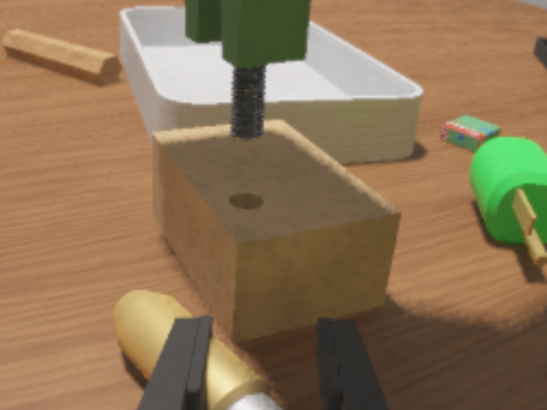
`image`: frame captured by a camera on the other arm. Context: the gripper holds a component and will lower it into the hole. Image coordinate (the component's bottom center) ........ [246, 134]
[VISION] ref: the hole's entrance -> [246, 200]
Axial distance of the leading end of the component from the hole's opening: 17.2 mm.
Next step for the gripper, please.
Shift the component 0.9 mm right. Then guide it straight in.
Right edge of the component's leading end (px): [263, 135]
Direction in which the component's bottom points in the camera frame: [-0.05, 0.92, 0.39]
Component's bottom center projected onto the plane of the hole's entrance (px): [242, 201]
